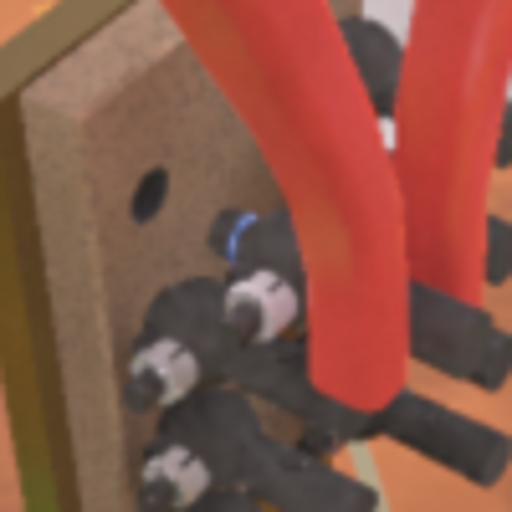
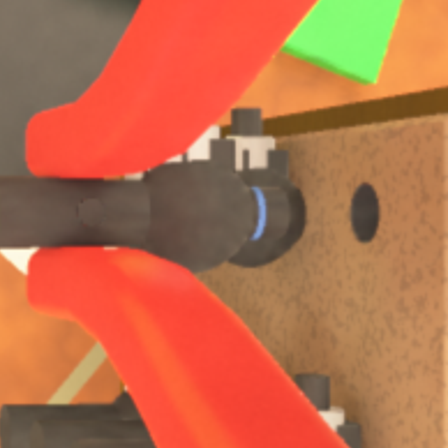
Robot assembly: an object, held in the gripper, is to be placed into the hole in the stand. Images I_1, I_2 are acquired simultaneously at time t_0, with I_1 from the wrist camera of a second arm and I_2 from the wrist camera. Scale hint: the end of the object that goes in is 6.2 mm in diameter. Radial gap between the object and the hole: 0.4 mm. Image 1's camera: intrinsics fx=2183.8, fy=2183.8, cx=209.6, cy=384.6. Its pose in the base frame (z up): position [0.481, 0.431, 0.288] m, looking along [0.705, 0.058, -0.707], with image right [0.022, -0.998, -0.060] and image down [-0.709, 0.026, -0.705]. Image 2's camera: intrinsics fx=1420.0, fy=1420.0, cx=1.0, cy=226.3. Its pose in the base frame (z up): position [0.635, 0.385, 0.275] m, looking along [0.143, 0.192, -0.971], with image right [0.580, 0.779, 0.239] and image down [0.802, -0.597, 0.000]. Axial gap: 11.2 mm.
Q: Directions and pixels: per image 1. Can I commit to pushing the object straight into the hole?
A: Yes. It's lined up and straight, so guide it straight in.
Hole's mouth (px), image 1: (150, 195)
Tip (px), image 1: (222, 229)
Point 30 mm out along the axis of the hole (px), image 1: (352, 290)
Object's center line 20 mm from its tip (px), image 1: (360, 294)
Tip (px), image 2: (279, 213)
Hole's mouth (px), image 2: (364, 213)
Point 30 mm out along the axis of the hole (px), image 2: (130, 212)
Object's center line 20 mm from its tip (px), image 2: (120, 212)
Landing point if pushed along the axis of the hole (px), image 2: (364, 213)
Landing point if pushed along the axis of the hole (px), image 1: (150, 195)
